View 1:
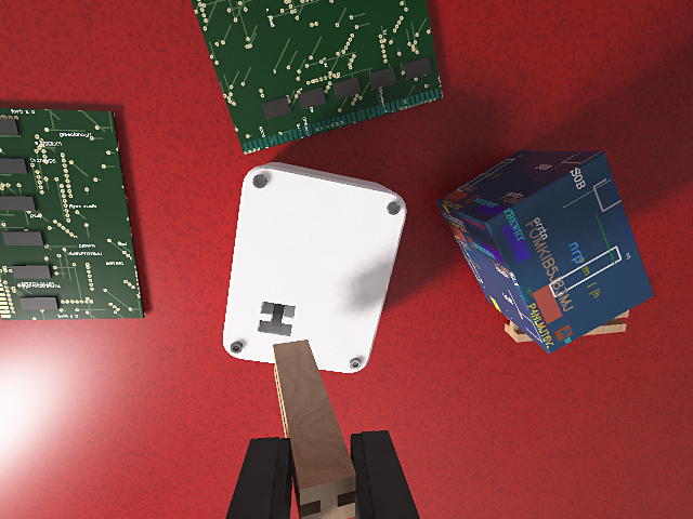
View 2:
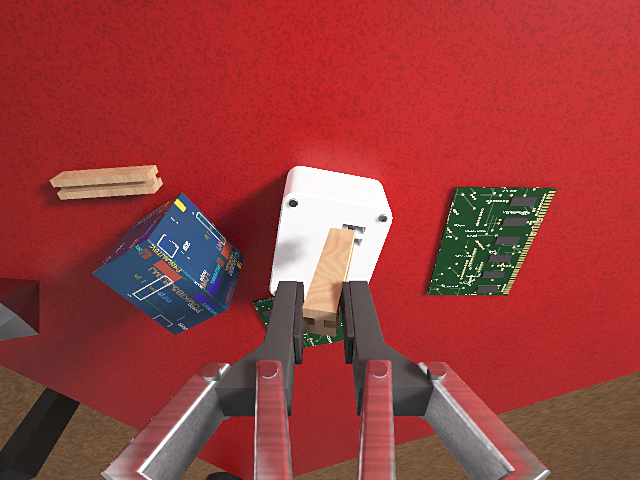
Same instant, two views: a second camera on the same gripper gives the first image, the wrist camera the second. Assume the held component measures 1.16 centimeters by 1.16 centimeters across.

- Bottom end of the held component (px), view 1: (291,356)
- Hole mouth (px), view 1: (276,319)
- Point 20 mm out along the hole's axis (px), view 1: (270,347)
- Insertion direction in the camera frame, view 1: [-0.09, -0.29, 0.95]
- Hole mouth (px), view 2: (351,235)
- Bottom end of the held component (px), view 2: (342,239)
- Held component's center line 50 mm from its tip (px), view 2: (321,316)
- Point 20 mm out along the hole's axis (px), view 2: (354,259)
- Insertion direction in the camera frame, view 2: [0.00, -0.58, 0.82]
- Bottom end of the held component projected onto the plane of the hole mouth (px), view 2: (340,223)
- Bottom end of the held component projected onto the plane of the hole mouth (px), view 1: (293,336)

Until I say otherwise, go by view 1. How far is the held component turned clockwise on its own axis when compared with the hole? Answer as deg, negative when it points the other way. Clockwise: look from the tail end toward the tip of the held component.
-12

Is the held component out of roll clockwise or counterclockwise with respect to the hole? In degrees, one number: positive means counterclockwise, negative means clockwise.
+12

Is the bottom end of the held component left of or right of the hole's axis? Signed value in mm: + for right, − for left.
+6.9

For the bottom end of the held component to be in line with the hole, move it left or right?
Left

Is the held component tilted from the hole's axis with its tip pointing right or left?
Left

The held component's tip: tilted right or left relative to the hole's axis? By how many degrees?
Left, 12°

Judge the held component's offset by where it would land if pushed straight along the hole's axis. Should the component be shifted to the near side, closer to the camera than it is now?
Yes

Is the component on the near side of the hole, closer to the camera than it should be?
No

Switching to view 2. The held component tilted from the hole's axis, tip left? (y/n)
No

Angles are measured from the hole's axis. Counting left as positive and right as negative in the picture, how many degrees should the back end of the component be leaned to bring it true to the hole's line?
-11°

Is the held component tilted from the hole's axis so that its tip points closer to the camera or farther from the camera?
Farther
